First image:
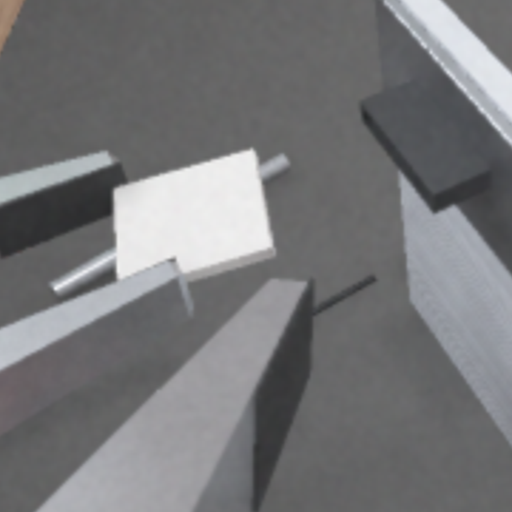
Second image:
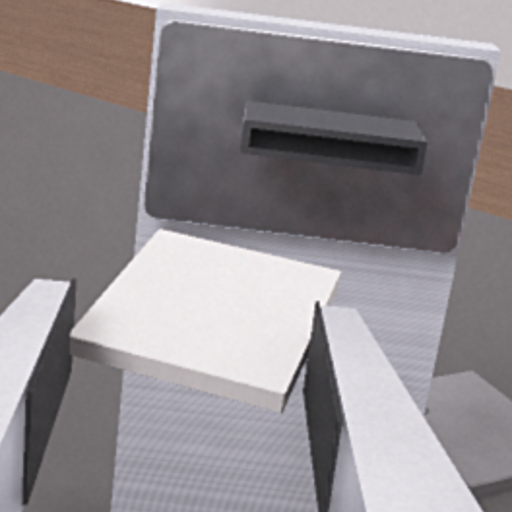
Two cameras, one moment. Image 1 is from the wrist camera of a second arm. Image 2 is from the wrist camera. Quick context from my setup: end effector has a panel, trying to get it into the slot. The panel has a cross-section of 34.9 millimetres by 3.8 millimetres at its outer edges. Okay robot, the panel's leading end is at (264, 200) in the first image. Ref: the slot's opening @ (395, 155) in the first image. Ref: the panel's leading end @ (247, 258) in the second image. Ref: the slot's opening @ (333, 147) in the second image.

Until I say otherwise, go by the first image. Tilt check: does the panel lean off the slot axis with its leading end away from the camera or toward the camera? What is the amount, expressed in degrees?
toward, 16.0 deg

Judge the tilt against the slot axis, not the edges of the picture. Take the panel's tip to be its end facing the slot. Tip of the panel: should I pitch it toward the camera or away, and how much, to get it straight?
Away, 16.0°

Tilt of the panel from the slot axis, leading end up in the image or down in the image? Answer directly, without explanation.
down

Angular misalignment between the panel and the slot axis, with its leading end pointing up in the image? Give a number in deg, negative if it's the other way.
-6.7

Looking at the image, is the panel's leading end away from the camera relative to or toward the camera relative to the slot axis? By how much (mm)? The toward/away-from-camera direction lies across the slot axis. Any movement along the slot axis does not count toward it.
away, 21.2 mm
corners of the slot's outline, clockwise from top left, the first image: (362, 107), (430, 194), (431, 207), (363, 119)
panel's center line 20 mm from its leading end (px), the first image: (187, 223)
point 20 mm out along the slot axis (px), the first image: (322, 186)
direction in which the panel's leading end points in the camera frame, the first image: [0.95, -0.28, 0.11]
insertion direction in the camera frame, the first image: [0.84, -0.38, 0.38]
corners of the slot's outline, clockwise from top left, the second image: (250, 127), (419, 148), (415, 167), (248, 147)
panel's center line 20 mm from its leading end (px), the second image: (211, 314)
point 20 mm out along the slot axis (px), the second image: (340, 178)
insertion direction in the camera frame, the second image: [0.03, -0.33, 0.94]
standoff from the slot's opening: 30.5 mm
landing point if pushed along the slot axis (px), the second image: (249, 201)
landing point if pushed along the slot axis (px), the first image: (370, 156)
